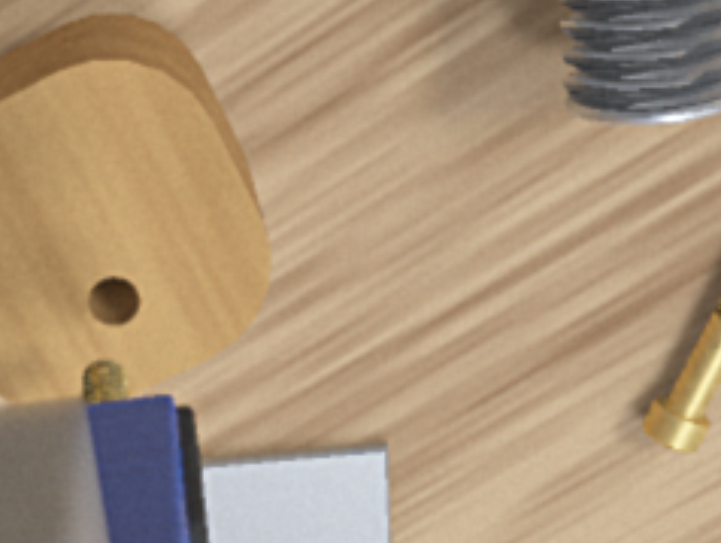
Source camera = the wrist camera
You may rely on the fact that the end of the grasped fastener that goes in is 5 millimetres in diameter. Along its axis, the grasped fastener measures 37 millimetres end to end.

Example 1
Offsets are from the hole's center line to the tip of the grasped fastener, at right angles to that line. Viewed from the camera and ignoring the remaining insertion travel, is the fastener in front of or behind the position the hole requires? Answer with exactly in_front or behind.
behind
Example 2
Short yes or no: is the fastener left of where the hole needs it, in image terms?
Yes
